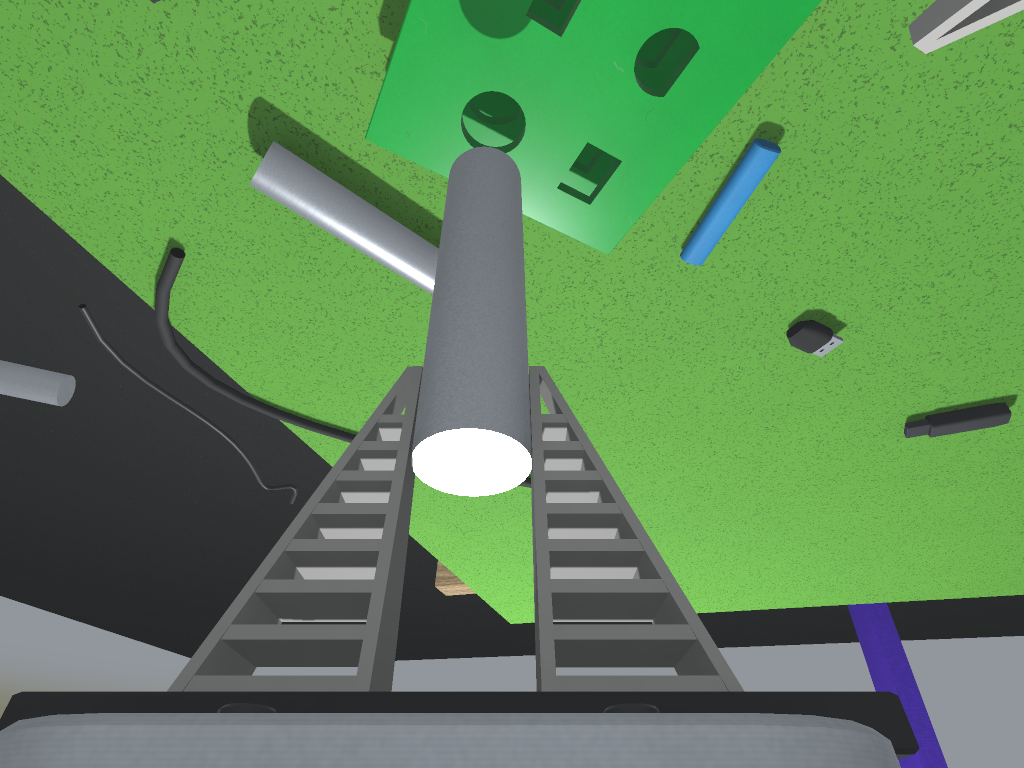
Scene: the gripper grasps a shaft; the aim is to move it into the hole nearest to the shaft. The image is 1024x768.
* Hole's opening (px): x=493, y=124
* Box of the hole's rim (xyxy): [460, 91, 525, 155]
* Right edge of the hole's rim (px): x=525, y=129
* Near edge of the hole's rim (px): x=497, y=91
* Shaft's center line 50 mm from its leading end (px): x=479, y=299
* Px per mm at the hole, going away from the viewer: 3.2
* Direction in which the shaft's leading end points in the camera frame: [0.00, -0.74, 0.67]
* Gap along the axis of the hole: 32.5 mm
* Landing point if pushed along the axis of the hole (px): x=492, y=123
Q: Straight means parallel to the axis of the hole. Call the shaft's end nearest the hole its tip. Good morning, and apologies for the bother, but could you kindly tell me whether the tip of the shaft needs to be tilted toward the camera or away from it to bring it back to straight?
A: Toward
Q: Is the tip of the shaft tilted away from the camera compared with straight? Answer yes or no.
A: yes
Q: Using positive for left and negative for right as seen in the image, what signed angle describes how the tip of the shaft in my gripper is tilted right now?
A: 2°
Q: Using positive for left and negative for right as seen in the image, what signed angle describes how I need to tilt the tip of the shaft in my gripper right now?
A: -2°
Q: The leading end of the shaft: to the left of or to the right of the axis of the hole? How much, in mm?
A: Left, 0.4 mm
